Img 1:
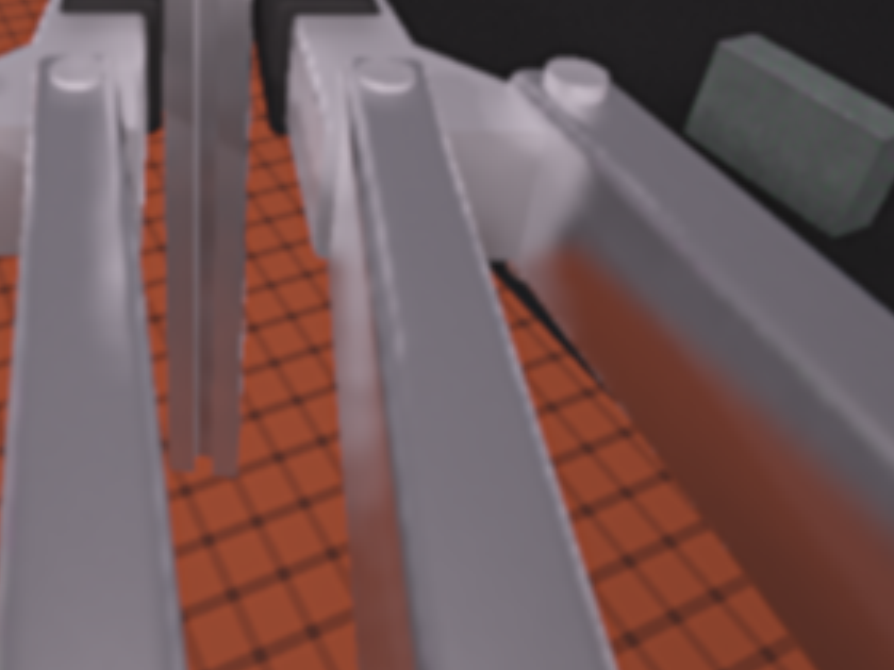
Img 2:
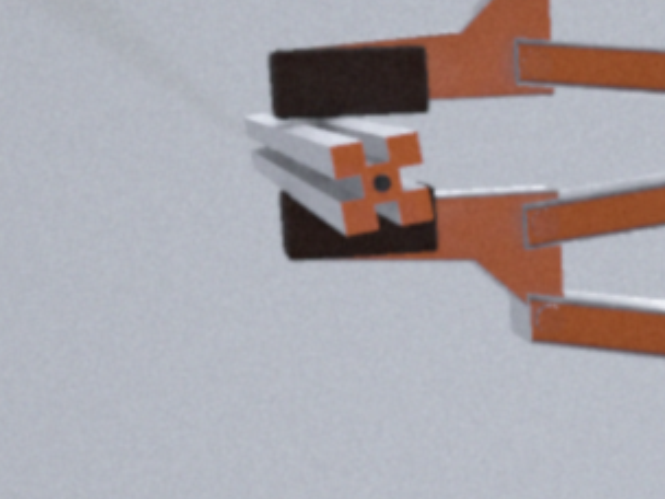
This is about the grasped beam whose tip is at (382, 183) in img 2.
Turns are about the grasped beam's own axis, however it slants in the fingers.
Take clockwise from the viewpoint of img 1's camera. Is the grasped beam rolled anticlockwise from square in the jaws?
no

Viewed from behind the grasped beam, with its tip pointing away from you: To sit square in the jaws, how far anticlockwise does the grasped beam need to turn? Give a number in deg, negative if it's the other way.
7

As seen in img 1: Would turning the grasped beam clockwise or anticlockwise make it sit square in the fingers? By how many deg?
7° anticlockwise

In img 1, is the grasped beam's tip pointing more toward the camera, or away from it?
away

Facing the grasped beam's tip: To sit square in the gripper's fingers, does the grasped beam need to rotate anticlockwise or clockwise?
clockwise
